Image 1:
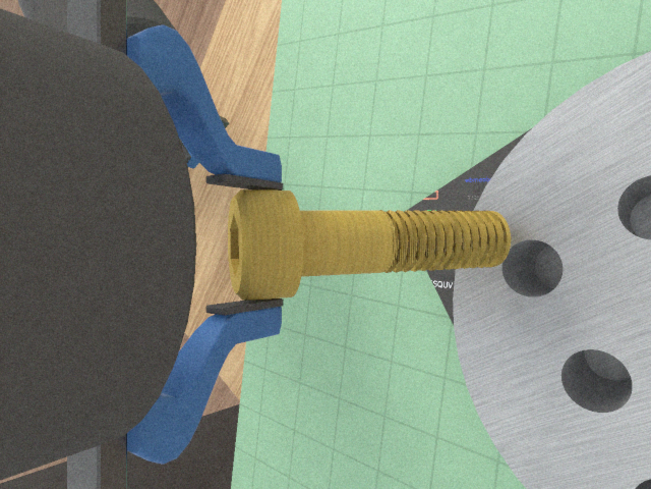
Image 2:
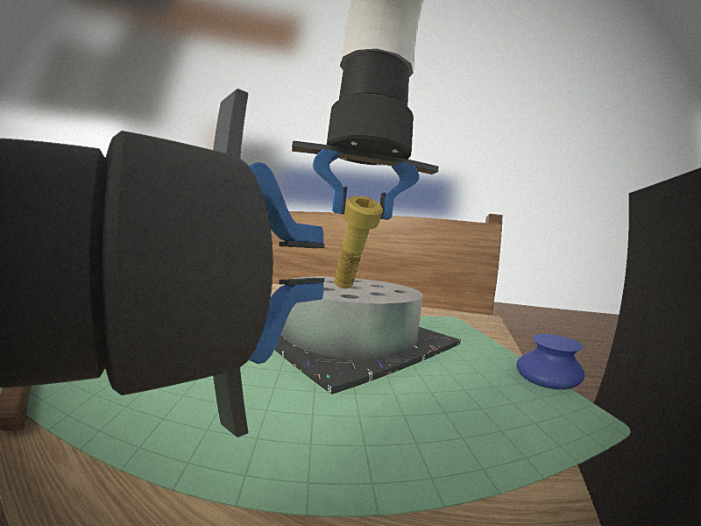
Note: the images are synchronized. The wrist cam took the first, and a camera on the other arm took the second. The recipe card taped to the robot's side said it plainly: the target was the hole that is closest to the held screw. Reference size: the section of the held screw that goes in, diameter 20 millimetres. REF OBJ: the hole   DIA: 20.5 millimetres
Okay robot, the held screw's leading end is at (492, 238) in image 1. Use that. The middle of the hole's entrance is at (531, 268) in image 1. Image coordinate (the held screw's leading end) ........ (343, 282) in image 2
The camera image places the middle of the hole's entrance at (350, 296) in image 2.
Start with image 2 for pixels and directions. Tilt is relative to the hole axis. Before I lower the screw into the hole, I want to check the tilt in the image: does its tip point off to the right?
No
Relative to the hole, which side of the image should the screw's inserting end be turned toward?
Right
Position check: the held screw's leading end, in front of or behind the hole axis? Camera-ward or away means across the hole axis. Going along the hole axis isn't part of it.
In front
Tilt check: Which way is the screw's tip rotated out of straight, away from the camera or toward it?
The tip is rotated 32.4° away from the camera.
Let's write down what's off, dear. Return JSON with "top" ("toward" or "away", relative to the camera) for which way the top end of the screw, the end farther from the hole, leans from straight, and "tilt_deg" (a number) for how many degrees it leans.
{"top": "toward", "tilt_deg": 32.4}
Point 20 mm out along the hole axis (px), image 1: (515, 269)
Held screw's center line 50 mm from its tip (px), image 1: (358, 242)
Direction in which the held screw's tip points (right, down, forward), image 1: [0.94, -0.02, 0.33]
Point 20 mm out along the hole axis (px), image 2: (351, 277)
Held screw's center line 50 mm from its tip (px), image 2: (354, 241)
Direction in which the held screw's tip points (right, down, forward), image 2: [-0.22, 0.77, 0.59]
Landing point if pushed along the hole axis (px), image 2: (342, 298)
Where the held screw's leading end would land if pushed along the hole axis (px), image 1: (505, 240)
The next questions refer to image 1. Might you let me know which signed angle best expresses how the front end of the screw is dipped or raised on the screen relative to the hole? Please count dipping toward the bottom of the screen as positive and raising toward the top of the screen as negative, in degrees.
-2.0°
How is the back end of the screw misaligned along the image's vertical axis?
Tilted down
